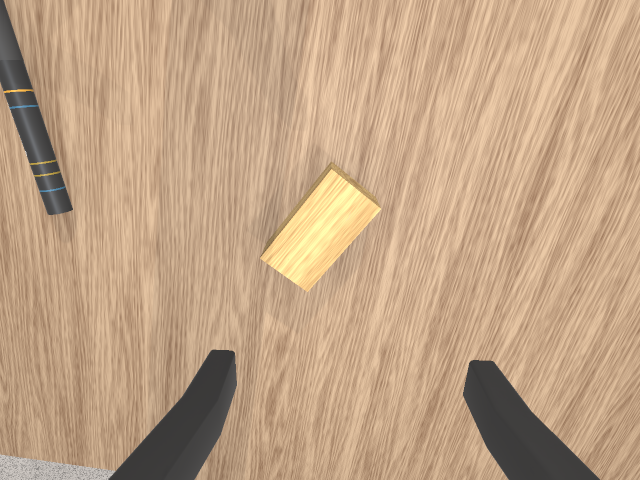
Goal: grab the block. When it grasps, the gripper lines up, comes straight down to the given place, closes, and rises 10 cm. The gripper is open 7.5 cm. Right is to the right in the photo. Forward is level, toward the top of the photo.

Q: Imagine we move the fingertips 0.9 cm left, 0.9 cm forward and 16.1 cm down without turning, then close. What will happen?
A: It's held firmly, and lifts cleanly.

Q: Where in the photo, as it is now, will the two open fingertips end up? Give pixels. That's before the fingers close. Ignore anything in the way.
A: (274, 207) and (379, 211)
